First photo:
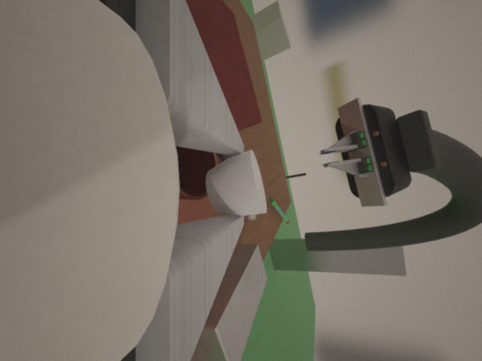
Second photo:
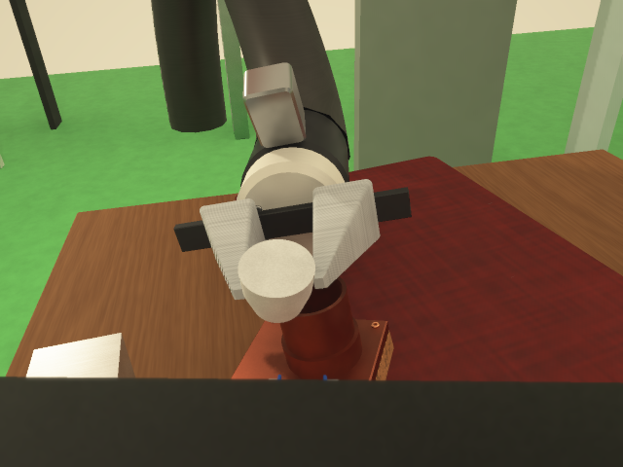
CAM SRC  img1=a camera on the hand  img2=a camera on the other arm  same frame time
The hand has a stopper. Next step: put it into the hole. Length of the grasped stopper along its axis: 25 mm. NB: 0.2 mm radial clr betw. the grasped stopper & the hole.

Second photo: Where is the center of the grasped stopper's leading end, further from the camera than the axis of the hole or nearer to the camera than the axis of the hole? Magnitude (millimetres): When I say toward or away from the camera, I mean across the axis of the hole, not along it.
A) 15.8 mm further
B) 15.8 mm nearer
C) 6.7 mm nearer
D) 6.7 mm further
C
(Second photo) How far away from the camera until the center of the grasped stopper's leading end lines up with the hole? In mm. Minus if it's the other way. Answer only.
6.7
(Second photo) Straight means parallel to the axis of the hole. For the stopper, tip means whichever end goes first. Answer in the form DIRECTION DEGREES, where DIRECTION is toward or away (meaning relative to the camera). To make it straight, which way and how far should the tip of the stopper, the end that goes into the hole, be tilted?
toward 19
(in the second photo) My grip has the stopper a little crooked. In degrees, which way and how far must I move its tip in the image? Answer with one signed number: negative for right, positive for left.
-9°
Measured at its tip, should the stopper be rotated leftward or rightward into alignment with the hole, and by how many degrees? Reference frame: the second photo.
Rightward, 9°
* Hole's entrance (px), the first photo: [197, 165]
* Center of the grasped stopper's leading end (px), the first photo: [215, 191]
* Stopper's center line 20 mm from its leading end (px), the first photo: [250, 183]
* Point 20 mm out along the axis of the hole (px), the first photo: [230, 163]
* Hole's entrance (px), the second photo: [309, 292]
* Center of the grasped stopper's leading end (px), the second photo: [278, 301]
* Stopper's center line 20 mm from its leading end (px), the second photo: [277, 274]
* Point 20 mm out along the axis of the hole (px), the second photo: [301, 258]
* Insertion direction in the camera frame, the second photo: [0.20, 0.86, 0.46]
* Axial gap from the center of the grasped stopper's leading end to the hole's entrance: 4.3 mm
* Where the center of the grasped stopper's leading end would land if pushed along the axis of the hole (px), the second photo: [280, 309]
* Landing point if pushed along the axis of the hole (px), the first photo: [209, 191]
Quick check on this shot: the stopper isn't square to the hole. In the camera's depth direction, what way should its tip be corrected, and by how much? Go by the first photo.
Away from the camera, 17°
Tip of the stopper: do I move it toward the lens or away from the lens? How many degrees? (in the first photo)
Away from the lens, 17°
